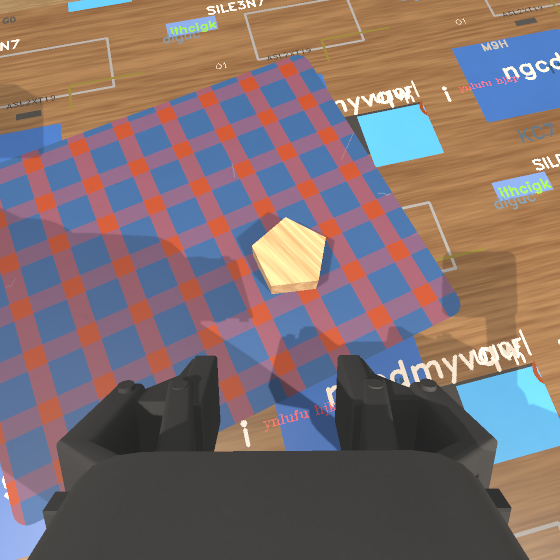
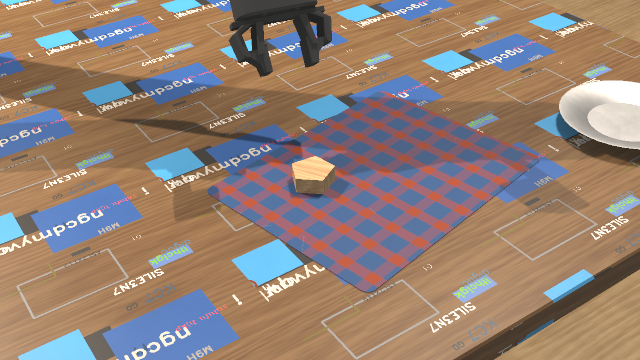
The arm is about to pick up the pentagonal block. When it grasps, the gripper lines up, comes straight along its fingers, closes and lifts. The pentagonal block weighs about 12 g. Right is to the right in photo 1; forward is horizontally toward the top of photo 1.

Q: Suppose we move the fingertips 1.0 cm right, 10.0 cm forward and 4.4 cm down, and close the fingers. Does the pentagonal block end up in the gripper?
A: No

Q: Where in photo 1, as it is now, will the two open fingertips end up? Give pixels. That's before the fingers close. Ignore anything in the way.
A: [259, 195] and [335, 195]
